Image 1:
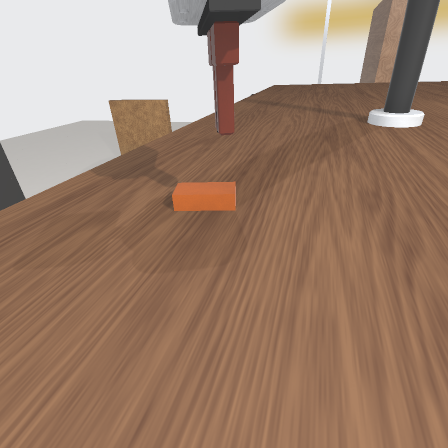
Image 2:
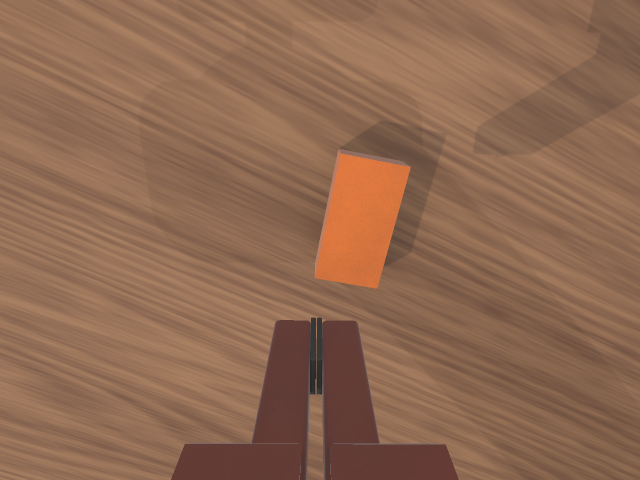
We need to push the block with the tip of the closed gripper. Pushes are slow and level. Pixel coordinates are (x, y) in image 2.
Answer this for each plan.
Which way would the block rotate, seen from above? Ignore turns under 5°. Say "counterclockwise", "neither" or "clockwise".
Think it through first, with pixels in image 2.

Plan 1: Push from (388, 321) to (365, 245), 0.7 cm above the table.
Center of mass: (358, 220)
The line of the push goes through the center of mass.
That leaves almost no lever to turn it.
Answer: neither
